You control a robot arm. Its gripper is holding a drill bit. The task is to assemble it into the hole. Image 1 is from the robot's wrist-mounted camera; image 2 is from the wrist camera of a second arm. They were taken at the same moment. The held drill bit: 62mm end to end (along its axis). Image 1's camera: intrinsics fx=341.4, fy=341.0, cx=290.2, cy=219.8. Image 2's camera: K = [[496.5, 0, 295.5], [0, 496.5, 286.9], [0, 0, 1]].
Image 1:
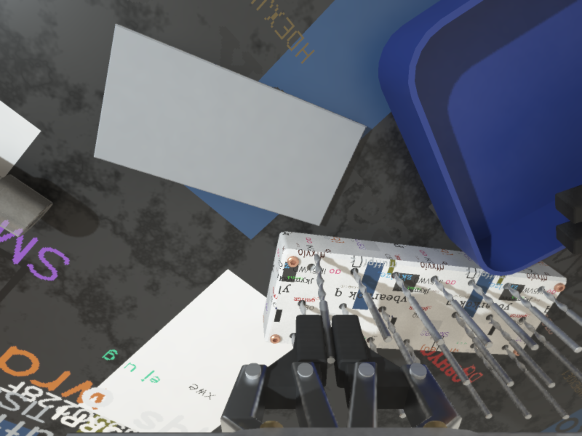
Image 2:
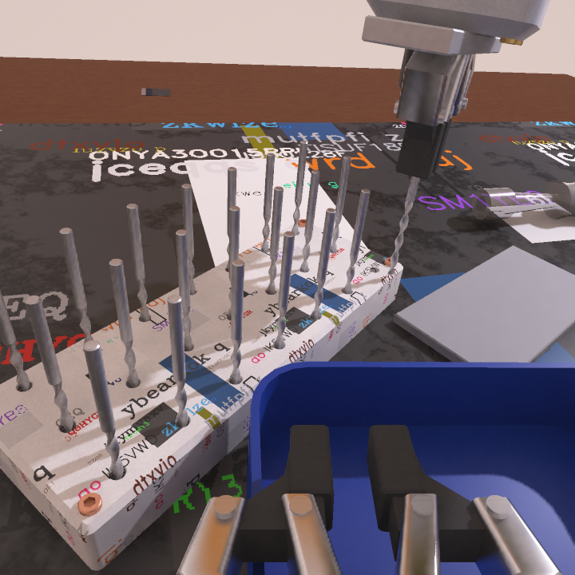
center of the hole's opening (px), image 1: (311, 267)
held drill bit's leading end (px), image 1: (317, 256)
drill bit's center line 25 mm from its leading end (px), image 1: (321, 288)
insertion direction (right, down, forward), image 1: [-0.12, -0.44, 0.89]
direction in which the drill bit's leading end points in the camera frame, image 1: [0.00, -0.45, 0.89]
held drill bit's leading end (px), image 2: (390, 273)
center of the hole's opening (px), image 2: (374, 269)
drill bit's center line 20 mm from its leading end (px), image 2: (401, 232)
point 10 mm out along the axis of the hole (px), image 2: (378, 251)
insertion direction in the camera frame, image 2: [-0.09, 0.81, 0.58]
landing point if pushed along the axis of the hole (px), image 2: (389, 277)
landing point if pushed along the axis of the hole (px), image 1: (316, 253)
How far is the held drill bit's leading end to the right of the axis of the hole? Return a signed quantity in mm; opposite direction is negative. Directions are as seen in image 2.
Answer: 8
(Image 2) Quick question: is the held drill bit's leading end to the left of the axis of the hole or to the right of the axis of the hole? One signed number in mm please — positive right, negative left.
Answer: 8
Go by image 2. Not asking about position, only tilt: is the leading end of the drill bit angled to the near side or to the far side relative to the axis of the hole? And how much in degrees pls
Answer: 7° to the near side
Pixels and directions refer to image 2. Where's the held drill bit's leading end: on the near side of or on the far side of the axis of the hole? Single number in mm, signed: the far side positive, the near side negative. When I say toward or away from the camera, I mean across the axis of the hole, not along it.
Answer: -4
